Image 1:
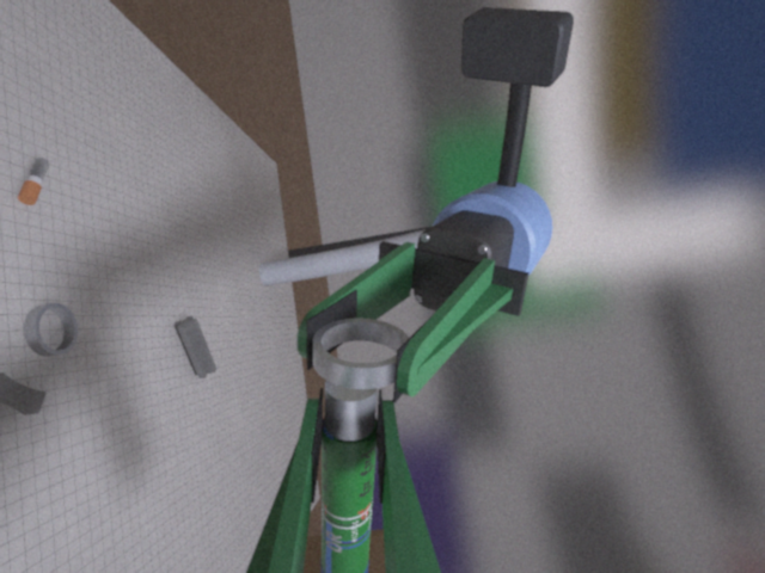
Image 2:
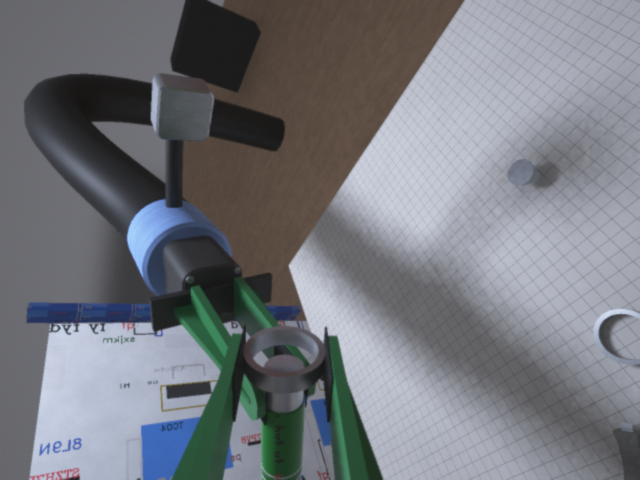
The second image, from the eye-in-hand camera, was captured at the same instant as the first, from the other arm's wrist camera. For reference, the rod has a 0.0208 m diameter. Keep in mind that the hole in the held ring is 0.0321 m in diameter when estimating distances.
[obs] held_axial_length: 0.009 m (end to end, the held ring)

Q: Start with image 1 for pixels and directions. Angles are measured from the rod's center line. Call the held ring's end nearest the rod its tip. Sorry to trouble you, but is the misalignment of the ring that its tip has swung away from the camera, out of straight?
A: No

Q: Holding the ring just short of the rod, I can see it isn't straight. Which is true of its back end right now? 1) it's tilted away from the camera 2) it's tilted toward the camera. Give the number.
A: 1

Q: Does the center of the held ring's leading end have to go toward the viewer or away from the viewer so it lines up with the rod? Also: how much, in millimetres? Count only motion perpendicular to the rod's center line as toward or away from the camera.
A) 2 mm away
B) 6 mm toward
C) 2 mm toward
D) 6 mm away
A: B

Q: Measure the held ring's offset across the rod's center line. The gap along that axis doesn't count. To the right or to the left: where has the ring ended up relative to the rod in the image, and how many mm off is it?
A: To the right, 4 mm

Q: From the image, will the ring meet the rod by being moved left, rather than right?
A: Yes
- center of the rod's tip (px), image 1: [351, 384]
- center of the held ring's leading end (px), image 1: [361, 360]
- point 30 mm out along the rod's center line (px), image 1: [353, 318]
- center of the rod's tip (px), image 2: [284, 367]
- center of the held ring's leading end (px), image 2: [284, 365]
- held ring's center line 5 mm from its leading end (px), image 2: [284, 356]
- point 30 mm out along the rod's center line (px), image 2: [285, 315]
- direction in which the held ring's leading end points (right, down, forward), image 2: [-0.07, 0.93, 0.36]
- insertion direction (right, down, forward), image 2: [-0.05, 0.94, 0.33]
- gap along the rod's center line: 7 mm
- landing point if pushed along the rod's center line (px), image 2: [283, 376]
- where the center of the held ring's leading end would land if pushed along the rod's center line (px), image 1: [360, 375]

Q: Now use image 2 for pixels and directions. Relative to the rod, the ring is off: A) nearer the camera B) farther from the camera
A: A

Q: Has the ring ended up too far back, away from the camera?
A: No
